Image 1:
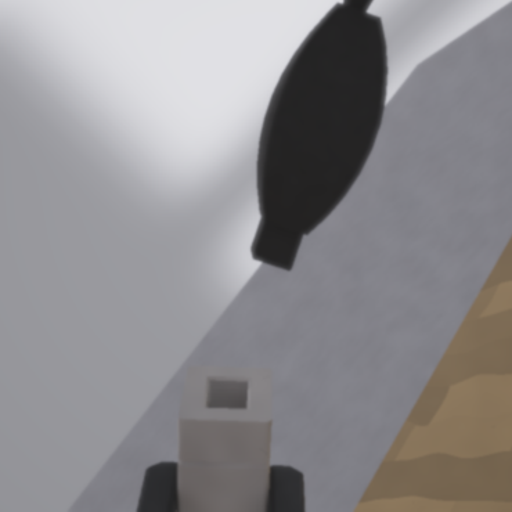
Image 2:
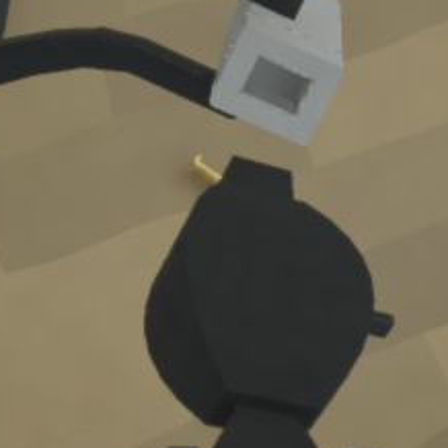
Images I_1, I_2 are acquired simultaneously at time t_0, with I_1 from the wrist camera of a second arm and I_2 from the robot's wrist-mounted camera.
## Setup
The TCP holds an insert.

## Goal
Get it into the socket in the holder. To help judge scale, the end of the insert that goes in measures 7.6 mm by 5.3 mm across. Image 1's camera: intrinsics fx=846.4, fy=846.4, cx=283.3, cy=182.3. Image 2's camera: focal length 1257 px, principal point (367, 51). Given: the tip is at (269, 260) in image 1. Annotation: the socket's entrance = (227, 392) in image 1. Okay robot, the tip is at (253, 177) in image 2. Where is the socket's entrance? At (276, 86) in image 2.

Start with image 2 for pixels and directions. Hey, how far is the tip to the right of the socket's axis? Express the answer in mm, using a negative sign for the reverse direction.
-1.6
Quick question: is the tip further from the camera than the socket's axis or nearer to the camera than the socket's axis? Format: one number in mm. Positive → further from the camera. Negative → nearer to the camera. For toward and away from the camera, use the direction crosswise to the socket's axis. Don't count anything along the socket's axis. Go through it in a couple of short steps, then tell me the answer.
Image 2: tip at (253, 177), socket at (276, 86)
Image 1: tip at (269, 260), socket at (227, 392)
Let g be the gap along the axis, d the offset away from image 2's camera, and s the offset to the right in image 2
s ≈ -1.6 mm
In image 2 it looks 11.0 mm out along the axis: 0.33 g + 0.94 d + 0.01 s = 11.0
In image 1 it looks 16.9 mm out along the axis: 0.87 g + 0.14 d + 0.47 s = 16.9
Solving: g = 19.5 mm, d = 4.9 mm
Answer: 4.9
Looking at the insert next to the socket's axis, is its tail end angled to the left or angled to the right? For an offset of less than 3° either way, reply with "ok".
right
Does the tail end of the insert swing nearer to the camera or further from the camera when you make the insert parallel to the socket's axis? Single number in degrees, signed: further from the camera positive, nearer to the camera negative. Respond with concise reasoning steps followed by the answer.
Tip at (253, 177)
30 mm back along its center line: (262, 383)
If it were straight, that would be at (238, 301)
The difference has a component of 90.1 px further from the camera
At about 8.98 px/mm, that's 90.1 / 8.98 = 10.0 mm
Its tail end leans asin(10.0 / 30) = 19° that way, so its tip points nearer to the camera
Answer: -19
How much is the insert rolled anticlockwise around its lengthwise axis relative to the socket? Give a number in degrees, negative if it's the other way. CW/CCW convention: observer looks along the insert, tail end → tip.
2
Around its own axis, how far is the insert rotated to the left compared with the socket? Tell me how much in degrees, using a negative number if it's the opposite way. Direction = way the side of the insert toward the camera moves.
2
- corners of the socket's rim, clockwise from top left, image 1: (209, 377), (248, 378), (246, 407), (205, 406)
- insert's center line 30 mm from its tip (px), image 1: (343, 44)
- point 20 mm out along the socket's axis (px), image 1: (231, 256)
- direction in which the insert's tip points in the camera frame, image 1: [-0.32, 0.95, 0.04]
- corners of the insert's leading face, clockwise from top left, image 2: (232, 153), (291, 170), (274, 200), (215, 184)
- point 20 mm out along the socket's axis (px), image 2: (271, 142)
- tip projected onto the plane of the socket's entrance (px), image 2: (261, 118)
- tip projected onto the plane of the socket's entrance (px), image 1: (264, 393)
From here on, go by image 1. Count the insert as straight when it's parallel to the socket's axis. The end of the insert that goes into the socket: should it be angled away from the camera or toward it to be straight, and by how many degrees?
Away from the camera, 12°
